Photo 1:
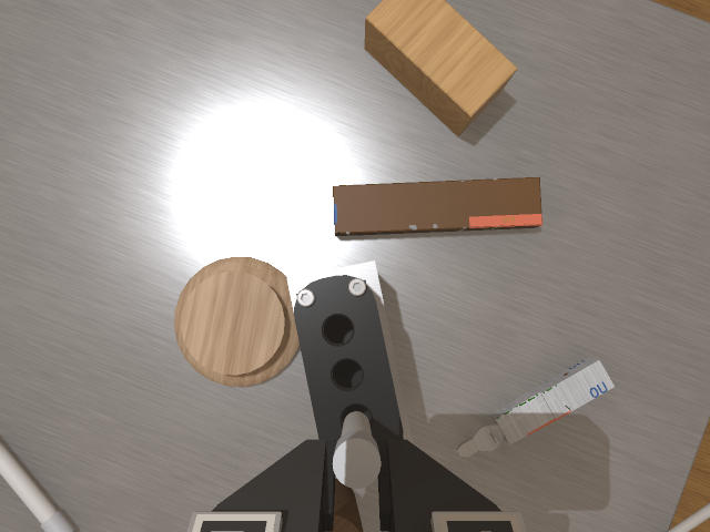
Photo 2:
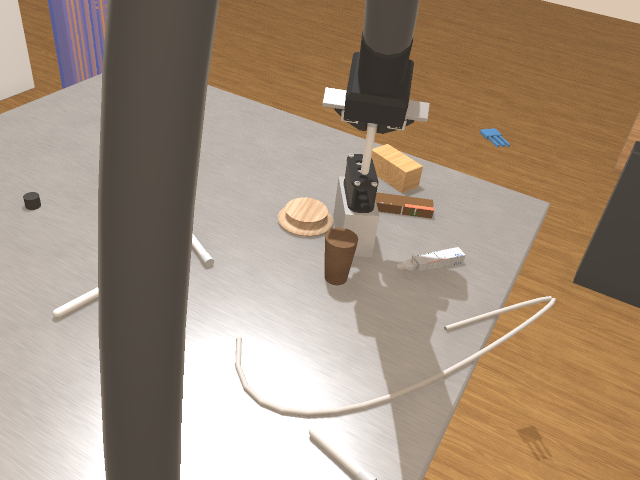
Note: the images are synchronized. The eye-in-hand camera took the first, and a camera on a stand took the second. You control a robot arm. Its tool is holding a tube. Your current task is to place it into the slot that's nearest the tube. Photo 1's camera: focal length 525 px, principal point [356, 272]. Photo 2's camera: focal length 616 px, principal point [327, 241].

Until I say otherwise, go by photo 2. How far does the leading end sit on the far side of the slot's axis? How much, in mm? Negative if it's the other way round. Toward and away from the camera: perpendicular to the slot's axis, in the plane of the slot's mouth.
0

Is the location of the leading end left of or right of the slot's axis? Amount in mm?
0 mm

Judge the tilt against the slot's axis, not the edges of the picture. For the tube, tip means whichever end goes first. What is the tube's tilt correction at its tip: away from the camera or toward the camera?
The tip needs 7° away from the camera.

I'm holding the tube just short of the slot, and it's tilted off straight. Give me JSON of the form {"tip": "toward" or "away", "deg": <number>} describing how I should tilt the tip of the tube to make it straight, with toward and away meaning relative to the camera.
{"tip": "away", "deg": 7}
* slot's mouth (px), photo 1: [356, 419]
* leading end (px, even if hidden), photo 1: [356, 423]
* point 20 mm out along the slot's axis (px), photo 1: [356, 435]
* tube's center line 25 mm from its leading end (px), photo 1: [356, 433]
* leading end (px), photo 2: [364, 174]
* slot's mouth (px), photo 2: [363, 177]
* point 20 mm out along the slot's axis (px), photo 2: [366, 161]
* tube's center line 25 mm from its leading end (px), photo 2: [367, 152]
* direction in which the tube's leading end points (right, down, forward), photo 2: [-0.12, 0.86, 0.50]
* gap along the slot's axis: 4 mm
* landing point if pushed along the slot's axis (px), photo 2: [363, 177]
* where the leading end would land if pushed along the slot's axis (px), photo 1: [356, 420]
